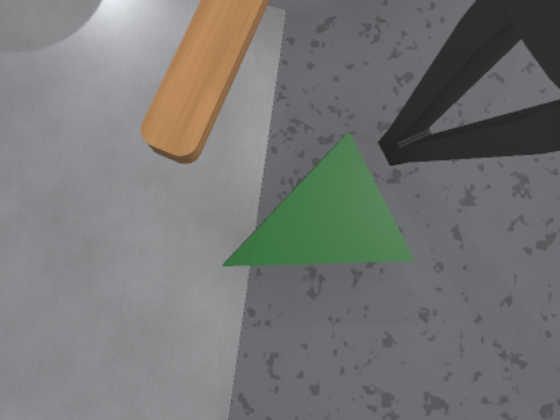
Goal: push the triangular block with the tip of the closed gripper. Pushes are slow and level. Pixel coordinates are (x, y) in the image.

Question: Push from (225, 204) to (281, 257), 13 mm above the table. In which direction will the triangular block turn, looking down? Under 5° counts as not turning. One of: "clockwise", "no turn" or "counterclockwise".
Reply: counterclockwise
